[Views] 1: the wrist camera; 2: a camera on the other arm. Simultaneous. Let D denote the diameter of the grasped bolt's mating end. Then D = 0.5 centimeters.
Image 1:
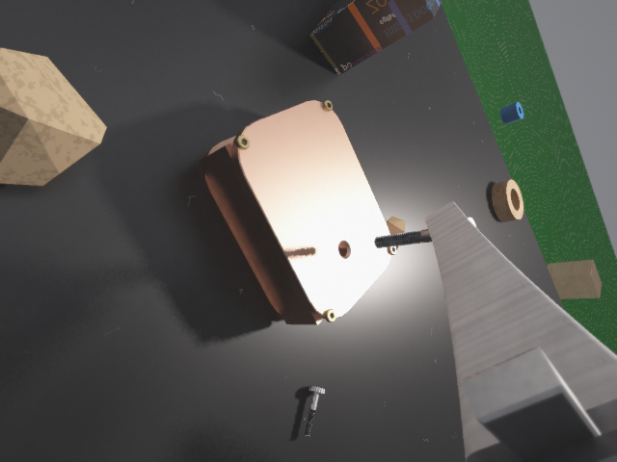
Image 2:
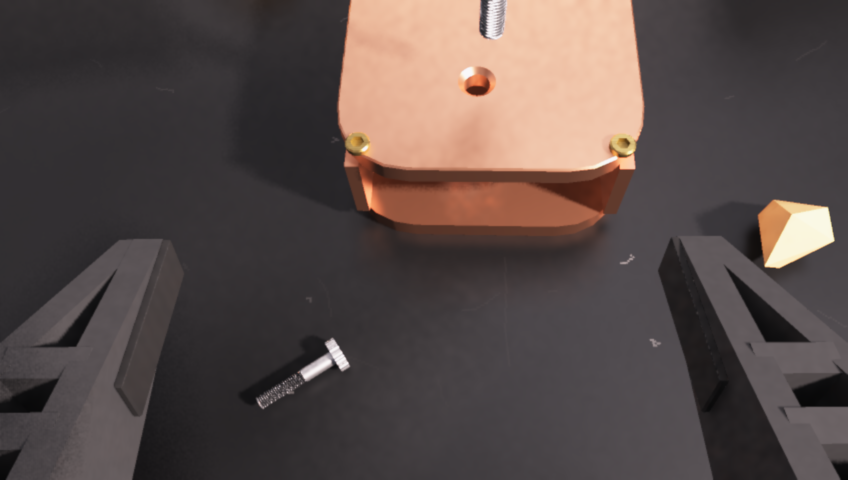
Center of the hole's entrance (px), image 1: [344, 249]
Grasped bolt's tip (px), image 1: [377, 242]
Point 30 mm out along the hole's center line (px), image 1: [404, 239]
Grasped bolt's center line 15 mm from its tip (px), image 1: [410, 238]
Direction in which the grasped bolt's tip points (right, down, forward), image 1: [-0.71, 0.13, 0.70]
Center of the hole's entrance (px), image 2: [477, 81]
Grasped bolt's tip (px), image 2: [491, 30]
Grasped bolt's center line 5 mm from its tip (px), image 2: [492, 12]
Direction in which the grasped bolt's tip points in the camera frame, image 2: [0.04, 0.40, 0.91]
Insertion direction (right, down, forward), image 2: [0.06, 0.44, 0.90]
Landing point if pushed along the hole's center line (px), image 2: [488, 83]
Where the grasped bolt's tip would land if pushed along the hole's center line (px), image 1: [348, 247]
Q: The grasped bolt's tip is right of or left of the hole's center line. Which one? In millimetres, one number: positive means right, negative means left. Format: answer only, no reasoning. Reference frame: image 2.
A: 3
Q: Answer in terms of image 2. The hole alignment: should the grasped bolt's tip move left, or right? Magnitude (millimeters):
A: 3 mm left
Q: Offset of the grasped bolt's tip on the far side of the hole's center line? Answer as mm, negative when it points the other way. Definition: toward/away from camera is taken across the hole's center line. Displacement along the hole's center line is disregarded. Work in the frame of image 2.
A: 0
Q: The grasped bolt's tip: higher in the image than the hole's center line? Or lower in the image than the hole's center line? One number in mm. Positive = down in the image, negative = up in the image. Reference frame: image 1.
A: -1
